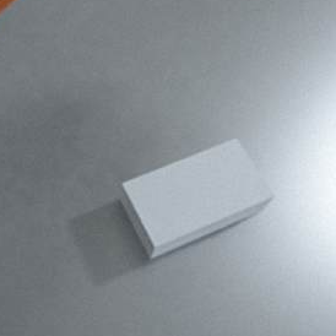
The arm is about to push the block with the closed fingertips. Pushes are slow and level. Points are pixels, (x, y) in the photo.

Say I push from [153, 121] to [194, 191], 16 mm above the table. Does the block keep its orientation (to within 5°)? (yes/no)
yes
